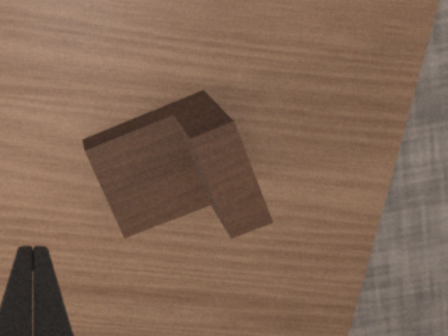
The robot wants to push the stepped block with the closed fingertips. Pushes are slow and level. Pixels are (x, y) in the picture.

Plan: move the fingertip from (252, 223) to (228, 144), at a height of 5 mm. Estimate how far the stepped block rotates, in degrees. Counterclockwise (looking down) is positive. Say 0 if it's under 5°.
33
